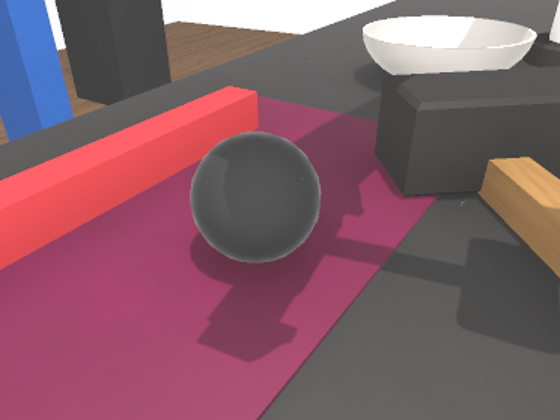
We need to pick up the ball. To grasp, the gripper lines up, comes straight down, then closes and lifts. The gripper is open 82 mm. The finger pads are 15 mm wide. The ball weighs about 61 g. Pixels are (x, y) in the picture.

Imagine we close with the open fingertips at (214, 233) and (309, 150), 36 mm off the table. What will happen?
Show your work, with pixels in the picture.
Way in: clear.
The fingers overlap it by 22 mm from their tips.
Width at the pads: 55 mm
Once gripped, the pads press on it about 10° from head-on.
Weight: about 61 g
Center of mass: (255, 197), 7 mm horizontally from the middle of where it's gripped
The pads can hold that.
Answer: It's held firmly, and lifts cleanly.
